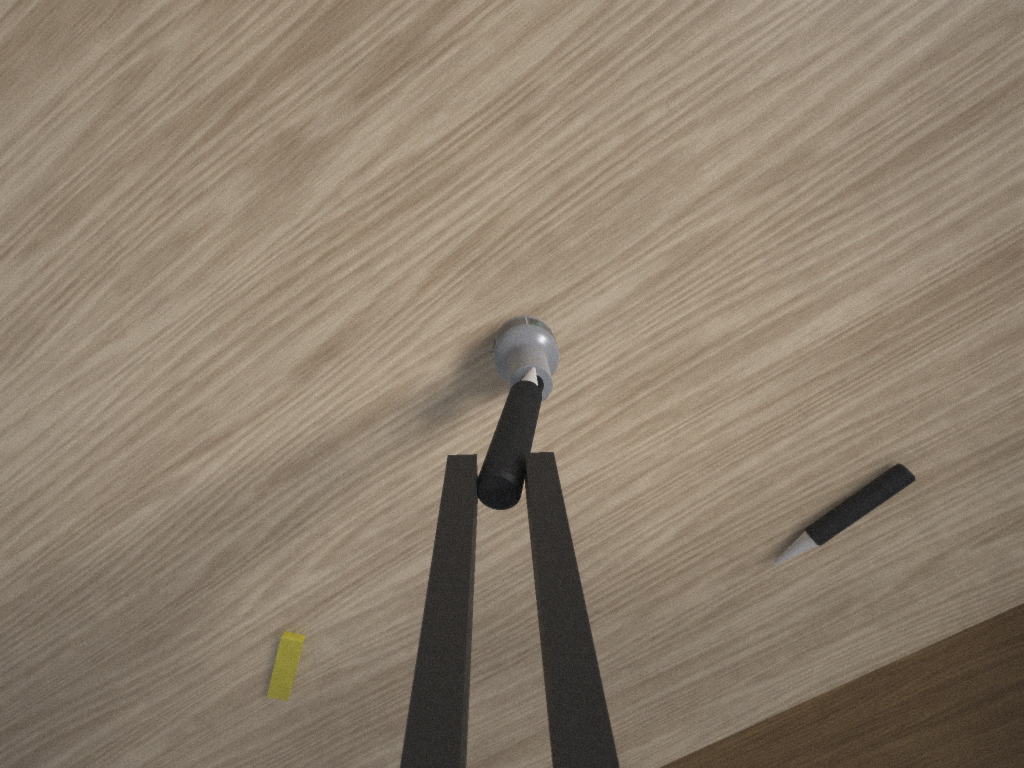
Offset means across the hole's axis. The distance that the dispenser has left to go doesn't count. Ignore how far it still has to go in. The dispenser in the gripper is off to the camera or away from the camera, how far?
To the camera, 6 mm.

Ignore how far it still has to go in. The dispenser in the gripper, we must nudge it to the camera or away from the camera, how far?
Away from the camera, 6 mm.

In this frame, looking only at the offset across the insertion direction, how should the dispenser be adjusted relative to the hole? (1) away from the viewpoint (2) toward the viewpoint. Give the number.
1

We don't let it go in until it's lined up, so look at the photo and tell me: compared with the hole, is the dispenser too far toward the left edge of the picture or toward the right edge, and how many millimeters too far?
Toward the right edge, 2 mm

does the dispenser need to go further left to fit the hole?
yes

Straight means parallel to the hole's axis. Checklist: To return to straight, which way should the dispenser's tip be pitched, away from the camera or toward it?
The tip should be pitched 2° toward the camera.

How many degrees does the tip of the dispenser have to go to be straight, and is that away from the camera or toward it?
2°, toward the camera

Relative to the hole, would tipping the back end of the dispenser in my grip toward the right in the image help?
Yes
